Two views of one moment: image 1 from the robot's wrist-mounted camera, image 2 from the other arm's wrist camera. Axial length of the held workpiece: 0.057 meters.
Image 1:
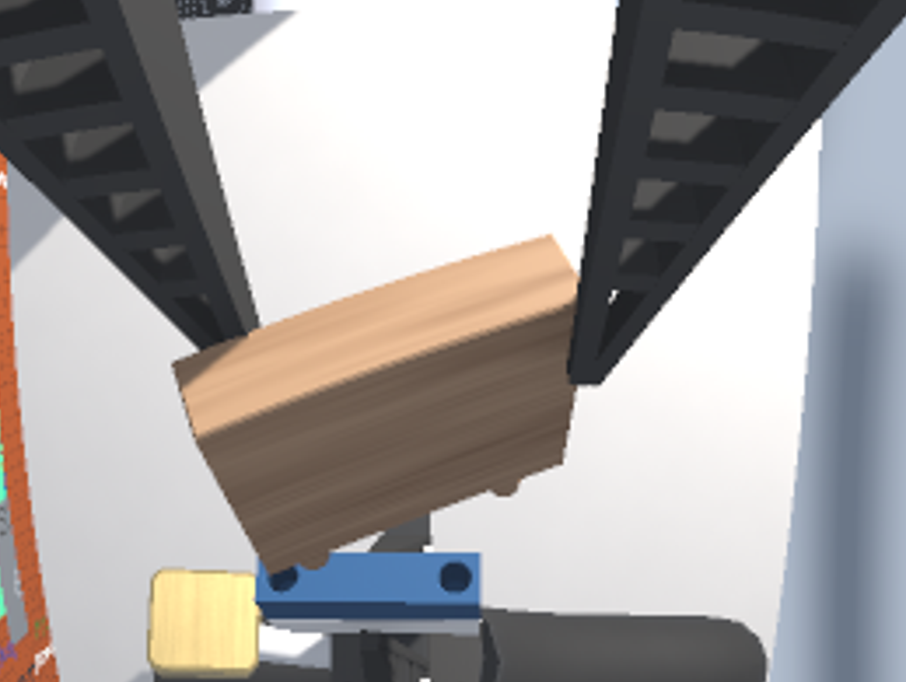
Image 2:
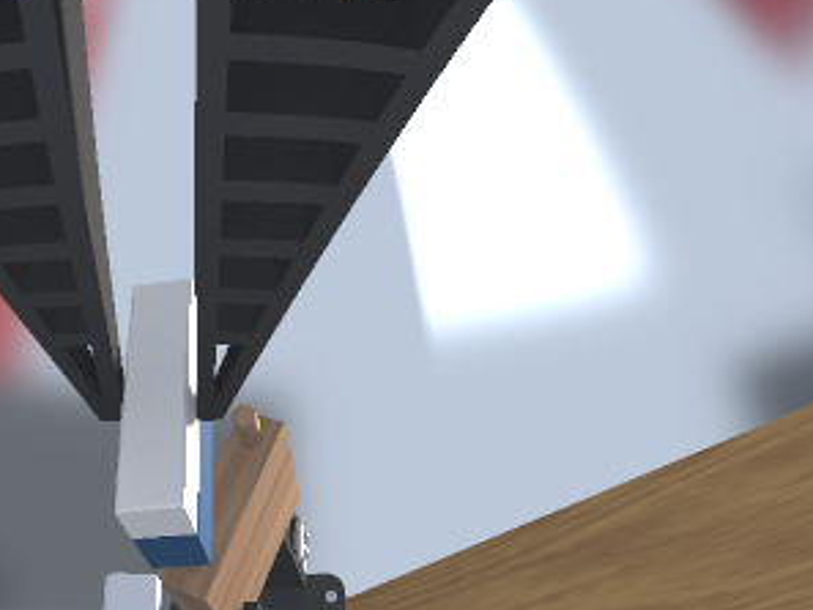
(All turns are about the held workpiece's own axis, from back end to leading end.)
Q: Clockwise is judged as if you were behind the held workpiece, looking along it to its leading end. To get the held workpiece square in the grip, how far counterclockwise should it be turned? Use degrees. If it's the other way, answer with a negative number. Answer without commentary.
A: -23

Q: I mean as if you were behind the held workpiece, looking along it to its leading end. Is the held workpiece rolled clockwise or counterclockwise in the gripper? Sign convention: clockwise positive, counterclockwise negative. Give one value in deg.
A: -23

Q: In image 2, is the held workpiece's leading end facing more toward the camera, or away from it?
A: toward
